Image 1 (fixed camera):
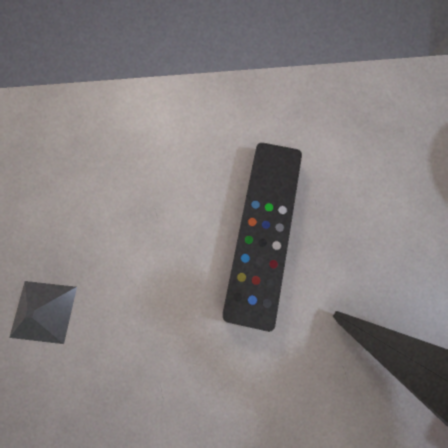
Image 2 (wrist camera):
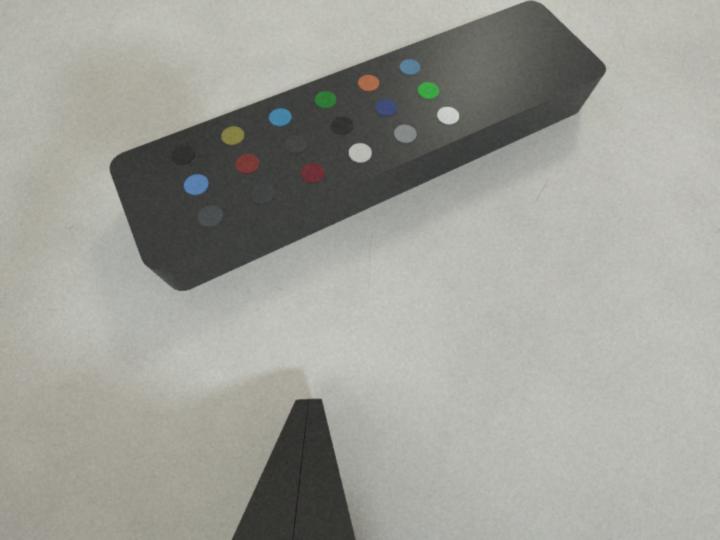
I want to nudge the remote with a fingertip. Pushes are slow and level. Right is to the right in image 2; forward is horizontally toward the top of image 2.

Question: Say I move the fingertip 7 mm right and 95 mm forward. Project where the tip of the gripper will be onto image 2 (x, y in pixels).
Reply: (342, 129)

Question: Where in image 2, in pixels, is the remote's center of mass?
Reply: (374, 131)

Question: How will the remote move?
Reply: It slides, and turns clockwise by about 20° (seen from above).

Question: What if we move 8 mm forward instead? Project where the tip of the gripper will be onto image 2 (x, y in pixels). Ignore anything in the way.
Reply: (312, 385)

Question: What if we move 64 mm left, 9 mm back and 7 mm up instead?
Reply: (35, 454)
